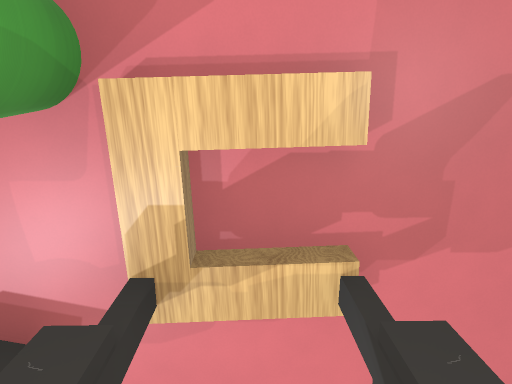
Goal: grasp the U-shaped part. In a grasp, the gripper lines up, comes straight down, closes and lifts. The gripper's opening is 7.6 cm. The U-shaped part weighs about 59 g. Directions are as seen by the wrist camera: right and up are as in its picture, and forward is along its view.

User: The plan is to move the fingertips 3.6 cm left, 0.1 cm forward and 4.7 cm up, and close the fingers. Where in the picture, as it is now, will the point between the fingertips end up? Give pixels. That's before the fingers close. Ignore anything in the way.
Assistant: [160, 178]

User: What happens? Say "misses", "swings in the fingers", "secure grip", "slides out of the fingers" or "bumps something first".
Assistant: secure grip
